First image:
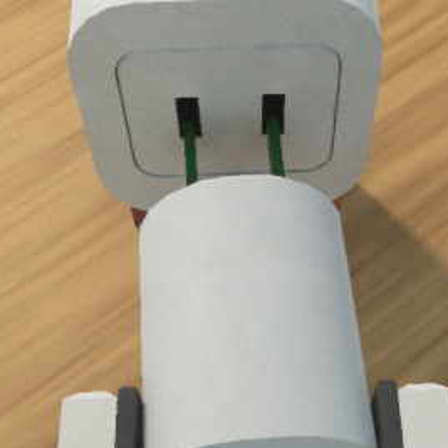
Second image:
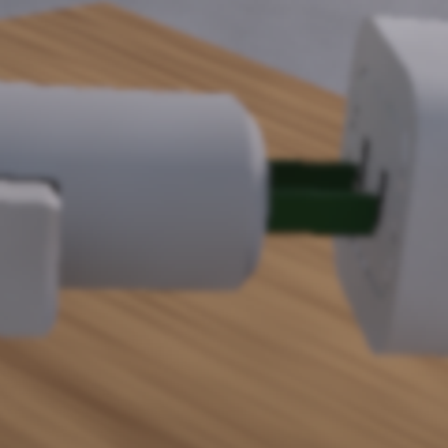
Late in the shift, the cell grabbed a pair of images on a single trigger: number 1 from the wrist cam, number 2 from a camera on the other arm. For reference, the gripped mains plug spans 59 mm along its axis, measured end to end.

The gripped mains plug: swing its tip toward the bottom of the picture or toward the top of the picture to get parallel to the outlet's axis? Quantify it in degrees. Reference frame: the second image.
down, 1 deg

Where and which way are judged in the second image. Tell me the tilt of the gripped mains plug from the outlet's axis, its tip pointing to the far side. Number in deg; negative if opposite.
2

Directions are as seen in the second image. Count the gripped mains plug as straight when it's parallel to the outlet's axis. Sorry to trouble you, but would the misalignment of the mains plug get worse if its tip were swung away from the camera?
Yes

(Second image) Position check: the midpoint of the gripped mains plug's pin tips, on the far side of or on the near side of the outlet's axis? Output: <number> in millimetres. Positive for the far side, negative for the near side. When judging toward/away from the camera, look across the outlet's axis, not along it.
1.1

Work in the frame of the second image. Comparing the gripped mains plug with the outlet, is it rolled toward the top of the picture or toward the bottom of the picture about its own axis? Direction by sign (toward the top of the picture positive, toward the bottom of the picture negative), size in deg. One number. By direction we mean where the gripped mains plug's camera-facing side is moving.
0

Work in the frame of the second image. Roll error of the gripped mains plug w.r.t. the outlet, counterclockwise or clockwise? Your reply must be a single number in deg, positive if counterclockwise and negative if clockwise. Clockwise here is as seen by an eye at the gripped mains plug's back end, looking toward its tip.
0

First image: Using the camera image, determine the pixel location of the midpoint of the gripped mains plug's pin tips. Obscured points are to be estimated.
(231, 132)

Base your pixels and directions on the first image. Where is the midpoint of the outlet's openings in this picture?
(231, 116)

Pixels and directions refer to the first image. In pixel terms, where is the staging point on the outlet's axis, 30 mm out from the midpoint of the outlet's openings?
(236, 282)

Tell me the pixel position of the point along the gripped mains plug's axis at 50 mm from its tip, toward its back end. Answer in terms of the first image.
(257, 429)

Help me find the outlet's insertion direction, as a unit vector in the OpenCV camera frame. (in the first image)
[-0.04, -0.89, 0.46]

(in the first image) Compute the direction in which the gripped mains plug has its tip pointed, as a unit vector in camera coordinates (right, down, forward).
[-0.08, -0.89, 0.46]

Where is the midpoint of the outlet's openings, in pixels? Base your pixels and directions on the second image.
(372, 180)

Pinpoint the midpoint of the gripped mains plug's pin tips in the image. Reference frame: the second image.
(366, 199)

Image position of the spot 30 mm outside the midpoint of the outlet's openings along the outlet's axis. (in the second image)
(172, 170)

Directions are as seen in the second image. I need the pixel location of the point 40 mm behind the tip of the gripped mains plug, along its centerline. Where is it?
(99, 190)

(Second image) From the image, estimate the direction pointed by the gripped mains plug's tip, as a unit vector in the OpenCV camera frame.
[0.96, -0.04, 0.29]

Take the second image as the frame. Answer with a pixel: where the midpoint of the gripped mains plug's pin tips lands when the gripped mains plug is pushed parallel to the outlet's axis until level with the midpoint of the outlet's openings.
(369, 199)

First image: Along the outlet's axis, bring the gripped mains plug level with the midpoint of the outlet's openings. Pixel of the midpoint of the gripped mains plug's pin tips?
(230, 130)

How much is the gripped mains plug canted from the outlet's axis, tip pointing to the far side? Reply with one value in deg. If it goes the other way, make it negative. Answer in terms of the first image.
0
